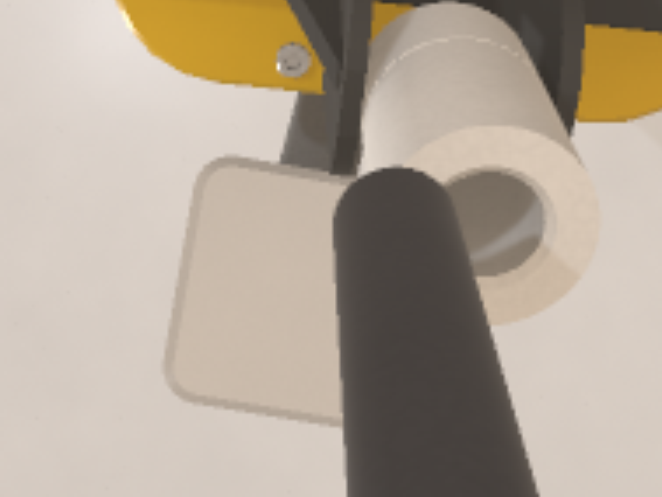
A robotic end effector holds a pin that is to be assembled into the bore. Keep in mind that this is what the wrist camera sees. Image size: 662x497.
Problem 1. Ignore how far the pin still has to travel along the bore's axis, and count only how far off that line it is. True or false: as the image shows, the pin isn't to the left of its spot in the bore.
False
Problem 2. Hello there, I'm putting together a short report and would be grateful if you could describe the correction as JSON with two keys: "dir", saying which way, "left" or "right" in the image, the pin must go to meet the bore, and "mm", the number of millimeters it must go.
{"dir": "right", "mm": 7.2}
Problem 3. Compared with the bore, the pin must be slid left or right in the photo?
Right
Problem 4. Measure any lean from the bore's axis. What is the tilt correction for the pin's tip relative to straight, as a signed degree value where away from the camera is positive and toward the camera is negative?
-4°
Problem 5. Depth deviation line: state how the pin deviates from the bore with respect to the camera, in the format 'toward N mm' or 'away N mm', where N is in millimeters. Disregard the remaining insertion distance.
toward 6.5 mm
